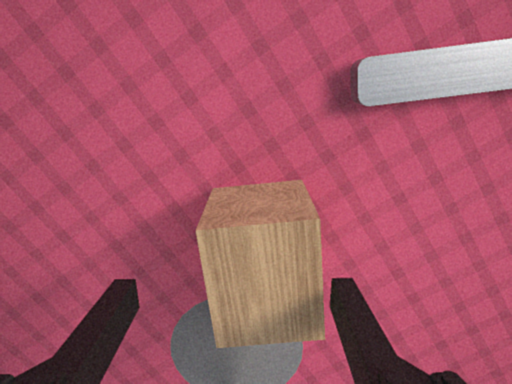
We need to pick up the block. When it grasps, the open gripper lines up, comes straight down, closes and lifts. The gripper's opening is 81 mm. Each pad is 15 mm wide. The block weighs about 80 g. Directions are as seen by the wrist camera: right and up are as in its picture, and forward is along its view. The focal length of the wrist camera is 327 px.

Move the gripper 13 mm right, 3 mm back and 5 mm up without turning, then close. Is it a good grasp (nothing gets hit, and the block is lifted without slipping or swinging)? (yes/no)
yes
